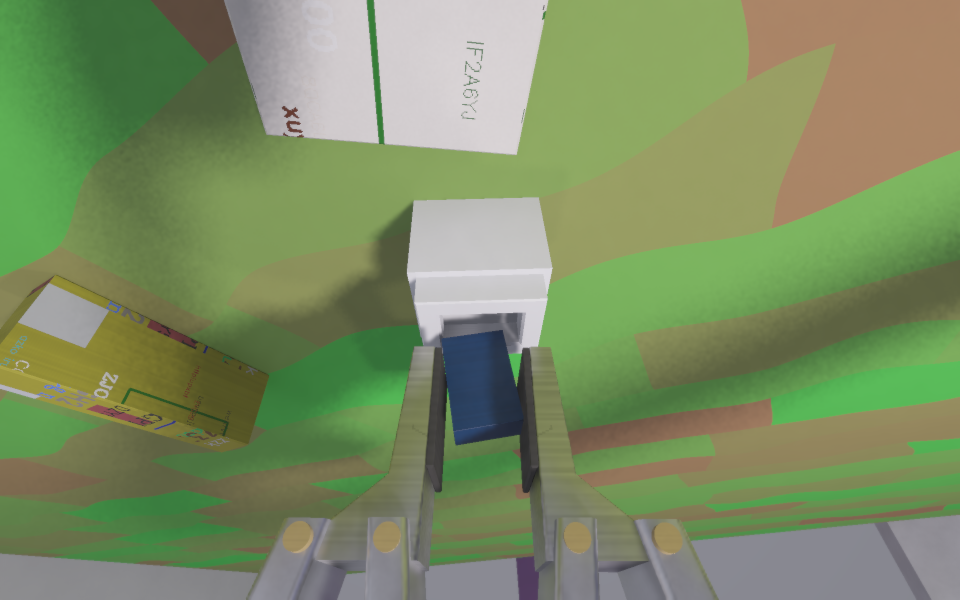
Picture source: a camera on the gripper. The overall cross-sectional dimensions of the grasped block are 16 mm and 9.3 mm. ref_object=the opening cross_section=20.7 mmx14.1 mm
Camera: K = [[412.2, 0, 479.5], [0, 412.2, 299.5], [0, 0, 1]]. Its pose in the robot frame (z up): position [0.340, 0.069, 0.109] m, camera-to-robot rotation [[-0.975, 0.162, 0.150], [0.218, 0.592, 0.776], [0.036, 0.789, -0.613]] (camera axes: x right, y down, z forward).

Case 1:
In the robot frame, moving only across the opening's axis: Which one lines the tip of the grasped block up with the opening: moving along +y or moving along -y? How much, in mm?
-y, 3.4 mm
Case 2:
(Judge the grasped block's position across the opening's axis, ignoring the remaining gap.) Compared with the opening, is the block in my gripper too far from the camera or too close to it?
It's too far from the camera.
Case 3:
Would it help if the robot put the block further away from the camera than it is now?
No
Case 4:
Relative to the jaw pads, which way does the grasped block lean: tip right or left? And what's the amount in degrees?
Left, 10°
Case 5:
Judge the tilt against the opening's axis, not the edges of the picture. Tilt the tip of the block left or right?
Right
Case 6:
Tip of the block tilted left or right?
Left
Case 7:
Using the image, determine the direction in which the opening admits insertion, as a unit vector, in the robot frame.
[0.00, 0.00, -1.00]
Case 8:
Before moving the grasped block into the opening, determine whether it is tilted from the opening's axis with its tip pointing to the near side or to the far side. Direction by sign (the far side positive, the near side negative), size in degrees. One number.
0
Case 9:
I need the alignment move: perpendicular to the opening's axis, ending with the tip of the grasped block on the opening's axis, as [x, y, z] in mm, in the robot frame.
[-3.2, -3.4, 0.0]
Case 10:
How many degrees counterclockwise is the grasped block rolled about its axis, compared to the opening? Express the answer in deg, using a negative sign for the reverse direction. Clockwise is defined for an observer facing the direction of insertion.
0
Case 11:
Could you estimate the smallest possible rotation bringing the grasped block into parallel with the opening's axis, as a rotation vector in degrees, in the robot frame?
[2, 7, 0]
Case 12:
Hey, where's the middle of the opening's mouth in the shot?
[481, 331]
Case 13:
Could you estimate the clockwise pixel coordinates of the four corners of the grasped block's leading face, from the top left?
[441, 338], [502, 329], [501, 348], [443, 356]
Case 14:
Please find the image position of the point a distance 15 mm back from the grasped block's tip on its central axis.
[481, 395]
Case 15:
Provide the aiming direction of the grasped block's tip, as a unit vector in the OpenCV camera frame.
[-0.17, -0.78, 0.61]
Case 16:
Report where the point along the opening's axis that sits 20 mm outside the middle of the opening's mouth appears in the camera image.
[484, 403]
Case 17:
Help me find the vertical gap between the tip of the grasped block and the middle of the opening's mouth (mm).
1.2 mm
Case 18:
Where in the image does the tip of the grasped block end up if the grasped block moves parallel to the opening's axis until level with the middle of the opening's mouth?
[472, 339]
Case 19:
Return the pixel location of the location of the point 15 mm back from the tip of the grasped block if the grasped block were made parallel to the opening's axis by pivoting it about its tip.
[473, 396]
